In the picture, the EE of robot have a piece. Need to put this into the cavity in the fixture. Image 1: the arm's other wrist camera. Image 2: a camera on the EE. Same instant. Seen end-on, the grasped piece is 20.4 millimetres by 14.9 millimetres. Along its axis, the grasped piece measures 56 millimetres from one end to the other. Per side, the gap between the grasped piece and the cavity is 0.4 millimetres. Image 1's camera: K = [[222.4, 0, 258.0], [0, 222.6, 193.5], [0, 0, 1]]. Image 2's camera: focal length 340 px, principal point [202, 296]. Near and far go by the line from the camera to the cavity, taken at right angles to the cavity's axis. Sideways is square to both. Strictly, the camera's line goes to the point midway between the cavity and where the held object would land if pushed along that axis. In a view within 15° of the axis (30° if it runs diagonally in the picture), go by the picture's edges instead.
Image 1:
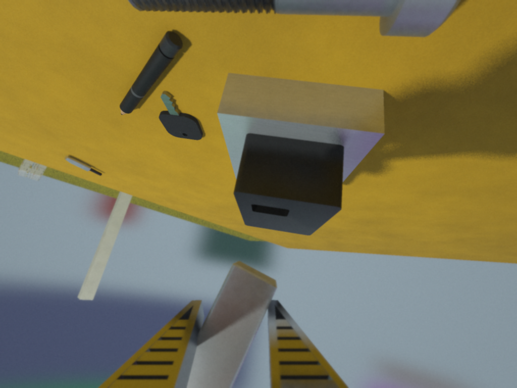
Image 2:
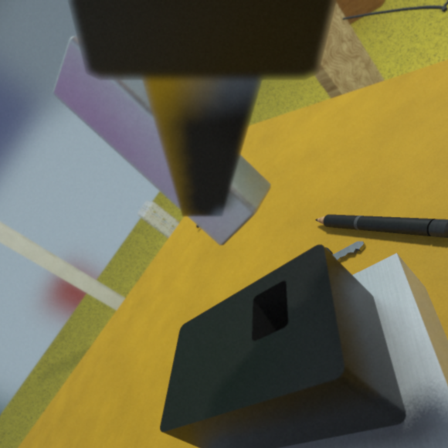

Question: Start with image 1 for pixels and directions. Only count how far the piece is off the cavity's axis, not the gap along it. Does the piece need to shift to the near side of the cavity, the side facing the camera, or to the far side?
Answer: far
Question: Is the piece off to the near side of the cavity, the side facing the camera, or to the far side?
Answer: near
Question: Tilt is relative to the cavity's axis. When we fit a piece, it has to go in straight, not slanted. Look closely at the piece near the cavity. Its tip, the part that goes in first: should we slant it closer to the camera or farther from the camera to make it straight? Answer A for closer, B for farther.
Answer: B
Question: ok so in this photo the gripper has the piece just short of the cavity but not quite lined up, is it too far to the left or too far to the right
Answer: too far to the left
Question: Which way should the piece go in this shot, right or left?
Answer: It should go right.
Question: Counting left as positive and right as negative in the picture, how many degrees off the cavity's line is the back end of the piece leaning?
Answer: 16.9°
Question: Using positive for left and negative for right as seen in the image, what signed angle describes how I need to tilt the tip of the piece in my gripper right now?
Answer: 16.9°
